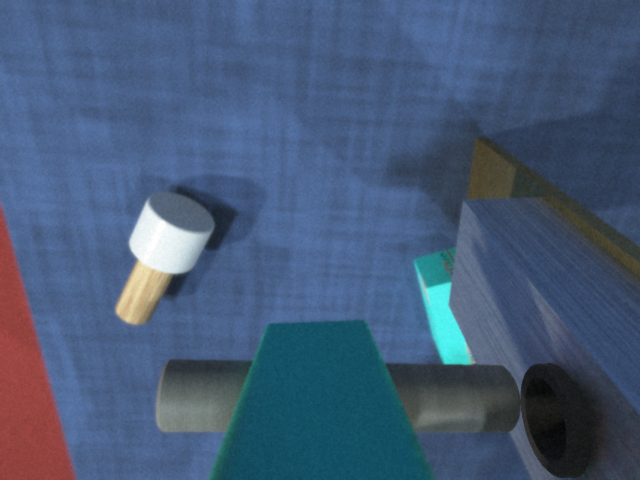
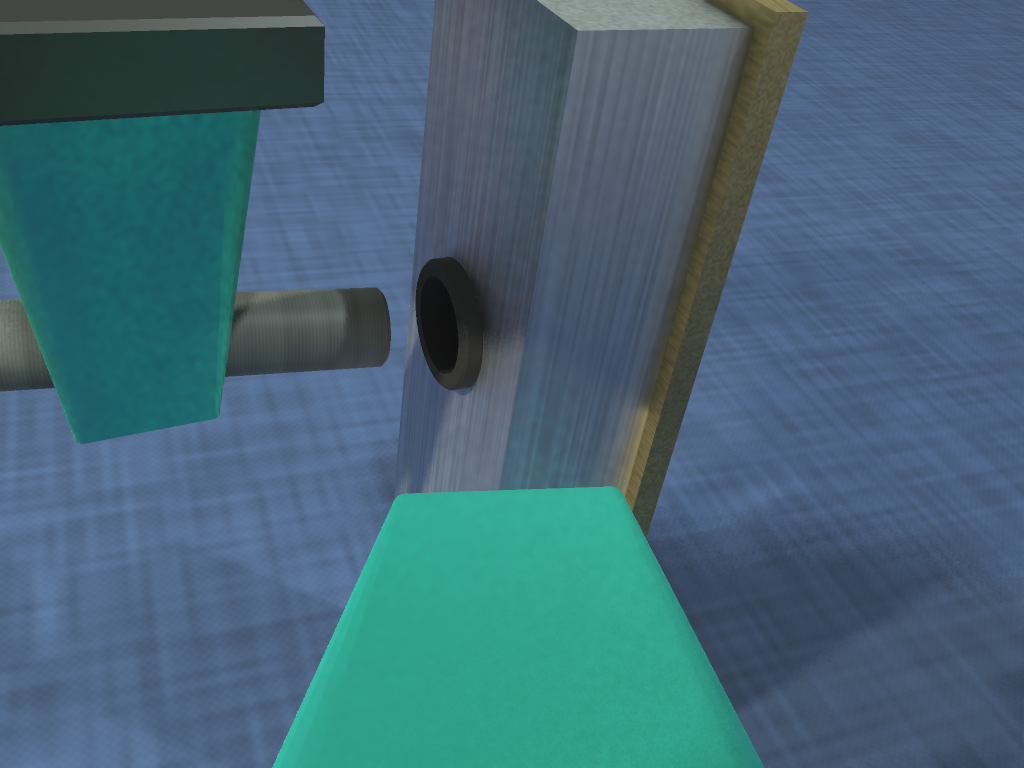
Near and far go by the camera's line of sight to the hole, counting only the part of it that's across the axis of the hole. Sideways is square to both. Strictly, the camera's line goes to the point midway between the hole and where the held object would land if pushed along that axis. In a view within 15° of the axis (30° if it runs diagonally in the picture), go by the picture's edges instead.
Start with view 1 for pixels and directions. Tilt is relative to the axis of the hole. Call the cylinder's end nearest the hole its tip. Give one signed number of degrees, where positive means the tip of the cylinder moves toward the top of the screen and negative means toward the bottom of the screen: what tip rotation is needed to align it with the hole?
2
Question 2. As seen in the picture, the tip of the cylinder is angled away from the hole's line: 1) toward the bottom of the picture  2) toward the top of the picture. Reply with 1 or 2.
1
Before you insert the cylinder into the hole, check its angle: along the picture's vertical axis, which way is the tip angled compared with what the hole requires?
Down
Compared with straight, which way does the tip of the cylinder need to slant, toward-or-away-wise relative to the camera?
Toward the camera
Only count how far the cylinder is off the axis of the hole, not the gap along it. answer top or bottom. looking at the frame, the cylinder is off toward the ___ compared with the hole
top
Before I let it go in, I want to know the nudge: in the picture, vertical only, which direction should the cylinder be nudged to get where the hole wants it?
Down
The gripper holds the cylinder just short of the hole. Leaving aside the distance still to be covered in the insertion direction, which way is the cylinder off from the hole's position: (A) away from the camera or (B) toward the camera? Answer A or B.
B
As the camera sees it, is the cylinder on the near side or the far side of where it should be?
the near side
